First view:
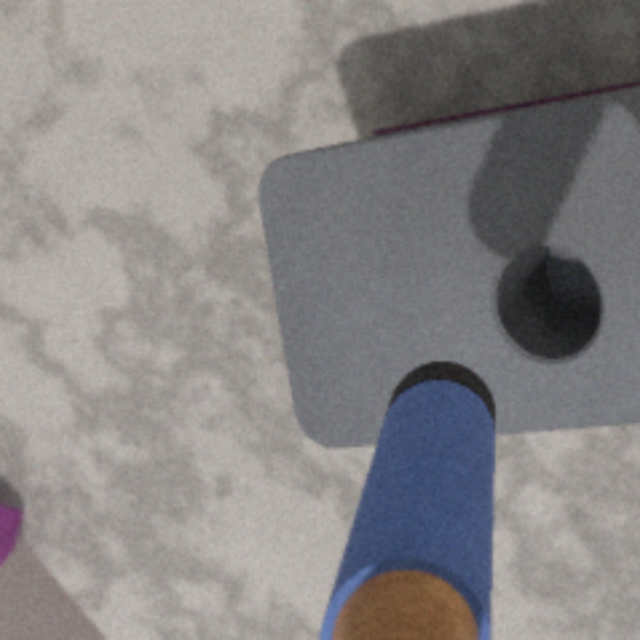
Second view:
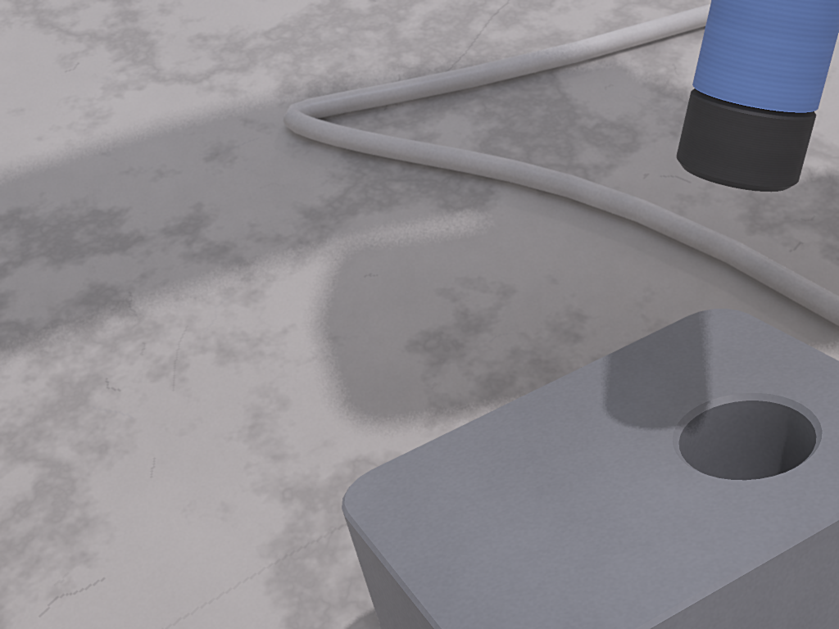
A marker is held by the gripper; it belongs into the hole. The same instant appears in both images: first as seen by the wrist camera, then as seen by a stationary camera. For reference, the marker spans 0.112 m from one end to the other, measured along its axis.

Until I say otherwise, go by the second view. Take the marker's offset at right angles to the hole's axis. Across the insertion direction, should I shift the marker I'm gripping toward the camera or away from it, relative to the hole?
I should shift it away from the camera.
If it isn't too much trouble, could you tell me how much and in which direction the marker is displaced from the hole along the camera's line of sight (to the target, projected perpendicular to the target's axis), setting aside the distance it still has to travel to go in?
6 mm toward the camera
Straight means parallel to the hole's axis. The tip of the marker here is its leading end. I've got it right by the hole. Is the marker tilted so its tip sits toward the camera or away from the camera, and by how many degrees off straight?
Tip toward the camera, 10°
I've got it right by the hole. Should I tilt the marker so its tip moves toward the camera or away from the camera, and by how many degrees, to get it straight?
Tip away from the camera, 10°
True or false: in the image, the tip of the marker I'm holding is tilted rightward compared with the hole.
False
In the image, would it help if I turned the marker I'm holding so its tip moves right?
Yes
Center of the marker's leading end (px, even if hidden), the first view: (442, 413)
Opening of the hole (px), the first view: (546, 303)
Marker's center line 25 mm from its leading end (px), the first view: (432, 471)
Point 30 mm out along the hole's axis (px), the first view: (487, 343)
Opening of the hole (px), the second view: (745, 434)
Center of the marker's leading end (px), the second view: (735, 174)
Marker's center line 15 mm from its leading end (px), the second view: (761, 67)
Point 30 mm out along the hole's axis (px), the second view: (727, 274)
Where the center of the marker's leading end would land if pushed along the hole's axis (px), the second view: (765, 454)
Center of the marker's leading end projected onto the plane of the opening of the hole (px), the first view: (546, 335)
